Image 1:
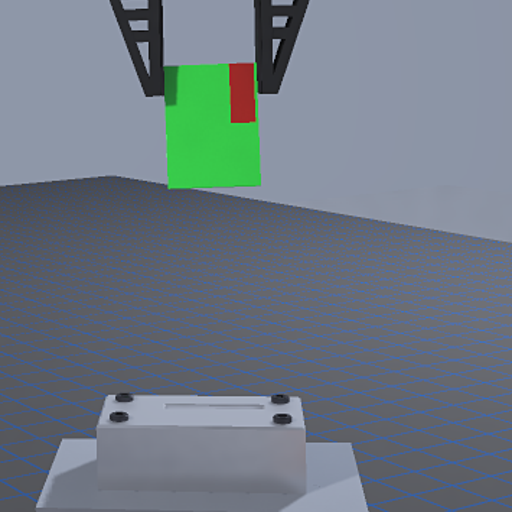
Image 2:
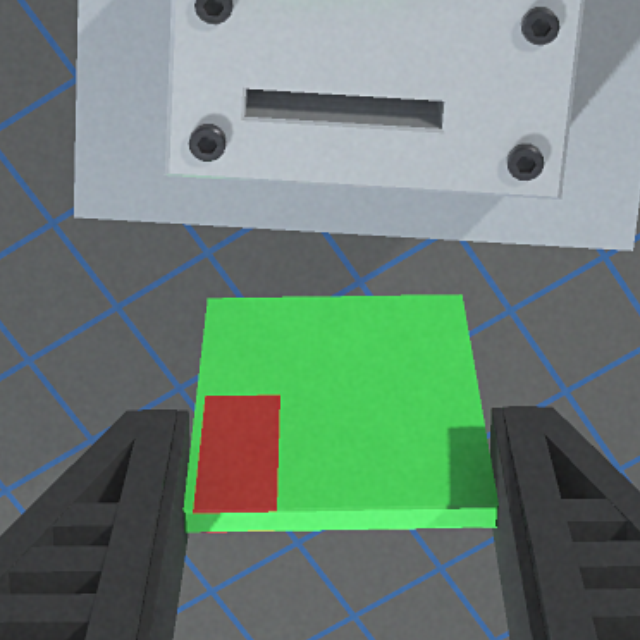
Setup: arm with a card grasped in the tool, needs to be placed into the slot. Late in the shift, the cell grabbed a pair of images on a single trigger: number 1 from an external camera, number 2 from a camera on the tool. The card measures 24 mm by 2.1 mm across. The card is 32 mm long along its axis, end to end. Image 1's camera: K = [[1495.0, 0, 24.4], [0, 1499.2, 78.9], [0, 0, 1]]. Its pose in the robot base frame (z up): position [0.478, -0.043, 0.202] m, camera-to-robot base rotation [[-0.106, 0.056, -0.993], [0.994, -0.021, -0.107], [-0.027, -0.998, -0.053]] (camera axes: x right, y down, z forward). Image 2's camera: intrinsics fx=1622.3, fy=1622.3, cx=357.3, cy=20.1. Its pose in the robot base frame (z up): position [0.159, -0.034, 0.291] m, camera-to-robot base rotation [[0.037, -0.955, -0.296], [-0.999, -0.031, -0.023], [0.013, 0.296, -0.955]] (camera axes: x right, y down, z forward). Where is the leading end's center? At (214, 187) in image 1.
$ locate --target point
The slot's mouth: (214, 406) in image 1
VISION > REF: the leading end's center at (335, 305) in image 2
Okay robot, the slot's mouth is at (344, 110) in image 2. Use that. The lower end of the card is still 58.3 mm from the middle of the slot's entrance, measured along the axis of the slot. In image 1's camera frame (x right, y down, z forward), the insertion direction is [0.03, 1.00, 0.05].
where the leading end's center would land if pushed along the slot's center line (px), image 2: (335, 95)
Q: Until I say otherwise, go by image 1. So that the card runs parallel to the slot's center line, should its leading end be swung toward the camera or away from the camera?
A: away
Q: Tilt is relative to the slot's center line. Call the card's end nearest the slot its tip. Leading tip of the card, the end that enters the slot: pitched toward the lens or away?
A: Toward the lens
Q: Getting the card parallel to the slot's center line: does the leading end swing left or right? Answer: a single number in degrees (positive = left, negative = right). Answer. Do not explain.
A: +1
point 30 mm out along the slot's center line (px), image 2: (345, 203)
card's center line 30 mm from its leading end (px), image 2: (341, 503)
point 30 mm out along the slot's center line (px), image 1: (211, 293)
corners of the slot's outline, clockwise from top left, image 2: (245, 89), (444, 102), (442, 129), (244, 117)
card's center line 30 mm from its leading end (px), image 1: (209, 72)
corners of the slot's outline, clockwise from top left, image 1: (165, 403), (263, 405), (263, 409), (164, 407)
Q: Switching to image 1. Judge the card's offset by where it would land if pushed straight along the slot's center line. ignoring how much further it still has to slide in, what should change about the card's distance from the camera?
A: make it farther
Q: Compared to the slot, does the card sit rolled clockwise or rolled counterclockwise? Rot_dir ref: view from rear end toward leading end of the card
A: counterclockwise
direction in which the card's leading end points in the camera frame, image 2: [-0.03, -0.35, 0.94]
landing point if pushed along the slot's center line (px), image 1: (218, 408)
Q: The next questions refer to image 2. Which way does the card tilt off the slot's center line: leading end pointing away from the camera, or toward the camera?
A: toward
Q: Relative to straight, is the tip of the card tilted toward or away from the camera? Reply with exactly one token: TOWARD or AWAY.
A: TOWARD
